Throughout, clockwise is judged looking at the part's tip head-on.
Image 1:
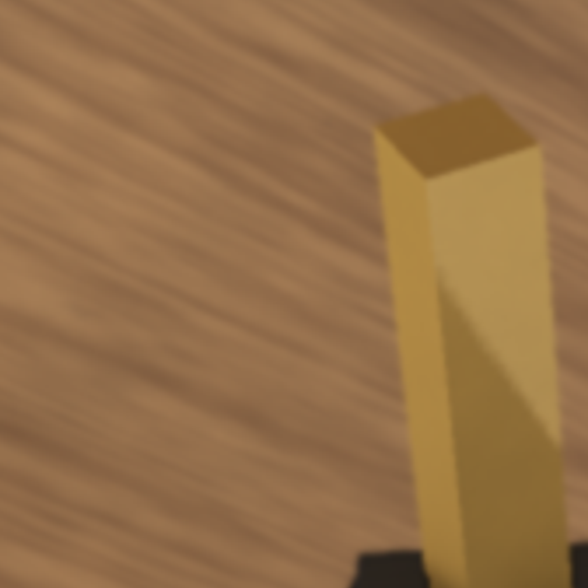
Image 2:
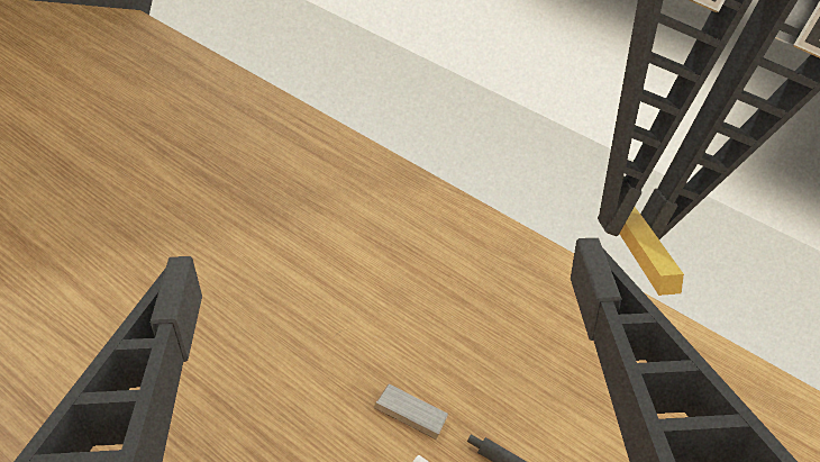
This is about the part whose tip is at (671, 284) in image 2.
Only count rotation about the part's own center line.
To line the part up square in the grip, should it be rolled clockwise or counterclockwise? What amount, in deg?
25° clockwise
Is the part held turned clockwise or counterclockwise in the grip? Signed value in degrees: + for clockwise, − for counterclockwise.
-25
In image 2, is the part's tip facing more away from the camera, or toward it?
toward
